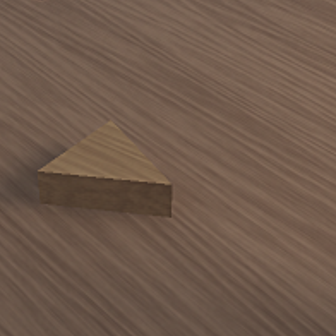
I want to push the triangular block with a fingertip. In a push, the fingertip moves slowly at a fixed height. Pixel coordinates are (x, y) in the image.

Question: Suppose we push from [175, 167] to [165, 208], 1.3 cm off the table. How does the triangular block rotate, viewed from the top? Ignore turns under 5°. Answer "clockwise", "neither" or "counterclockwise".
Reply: clockwise

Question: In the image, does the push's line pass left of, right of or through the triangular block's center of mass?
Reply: Right of it

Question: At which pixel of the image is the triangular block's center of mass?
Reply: [106, 173]

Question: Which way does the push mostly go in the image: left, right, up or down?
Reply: down
